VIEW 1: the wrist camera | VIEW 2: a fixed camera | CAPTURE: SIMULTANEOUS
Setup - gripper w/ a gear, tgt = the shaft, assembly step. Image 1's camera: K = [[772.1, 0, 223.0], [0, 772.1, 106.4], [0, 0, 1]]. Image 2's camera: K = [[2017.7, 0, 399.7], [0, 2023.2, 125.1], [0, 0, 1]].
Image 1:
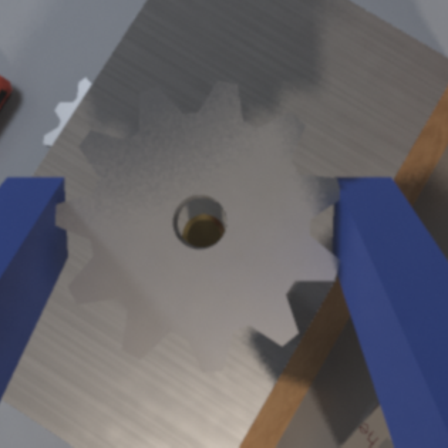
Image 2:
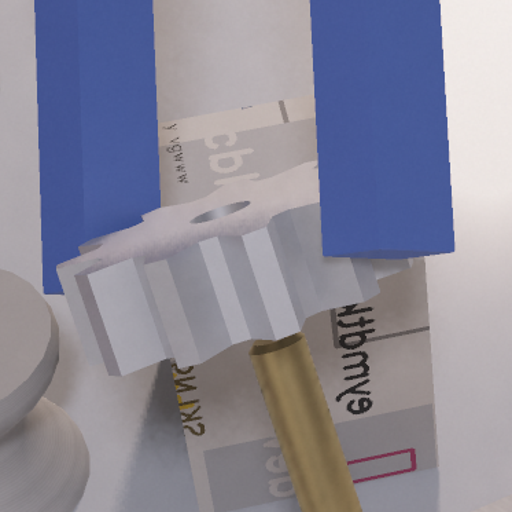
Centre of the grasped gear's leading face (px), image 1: (202, 222)
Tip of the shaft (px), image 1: (203, 236)
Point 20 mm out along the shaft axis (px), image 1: (201, 237)
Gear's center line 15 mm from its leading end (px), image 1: (200, 222)
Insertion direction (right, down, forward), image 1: [0.00, 0.16, 0.99]
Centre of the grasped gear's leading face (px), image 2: (252, 308)
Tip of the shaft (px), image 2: (274, 337)
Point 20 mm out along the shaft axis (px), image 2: (236, 224)
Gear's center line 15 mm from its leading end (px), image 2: (223, 222)
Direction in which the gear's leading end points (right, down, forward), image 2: [0.30, 0.94, 0.14]
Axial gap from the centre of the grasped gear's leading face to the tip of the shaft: 6.2 mm
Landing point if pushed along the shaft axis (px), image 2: (263, 343)
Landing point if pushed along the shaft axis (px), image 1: (202, 222)
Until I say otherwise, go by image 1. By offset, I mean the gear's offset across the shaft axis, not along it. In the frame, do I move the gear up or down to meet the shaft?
down
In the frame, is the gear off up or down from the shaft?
up
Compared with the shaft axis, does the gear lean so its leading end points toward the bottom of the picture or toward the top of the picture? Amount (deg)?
0°
